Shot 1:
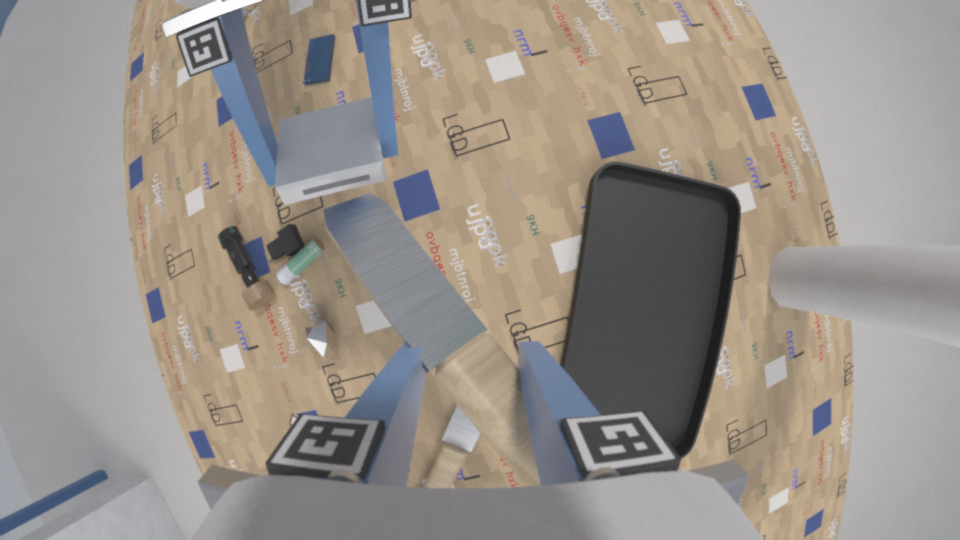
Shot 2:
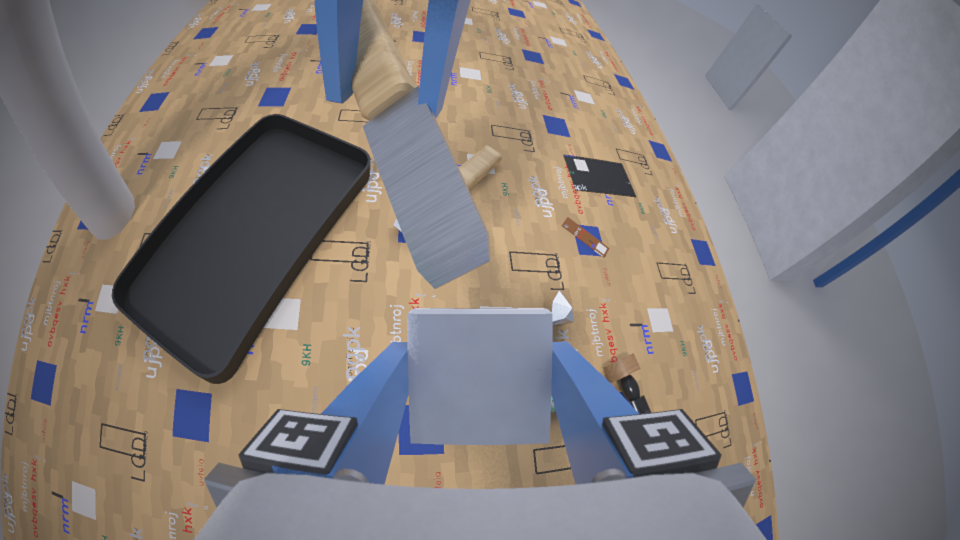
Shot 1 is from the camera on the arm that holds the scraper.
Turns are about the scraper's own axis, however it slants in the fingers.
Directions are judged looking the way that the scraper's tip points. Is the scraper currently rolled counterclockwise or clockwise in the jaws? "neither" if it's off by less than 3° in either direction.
Clockwise

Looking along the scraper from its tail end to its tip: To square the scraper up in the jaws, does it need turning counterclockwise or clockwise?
Counterclockwise

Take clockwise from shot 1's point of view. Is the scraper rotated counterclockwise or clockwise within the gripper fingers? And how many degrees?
Clockwise, 29°

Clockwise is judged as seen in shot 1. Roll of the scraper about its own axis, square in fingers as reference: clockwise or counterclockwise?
Clockwise
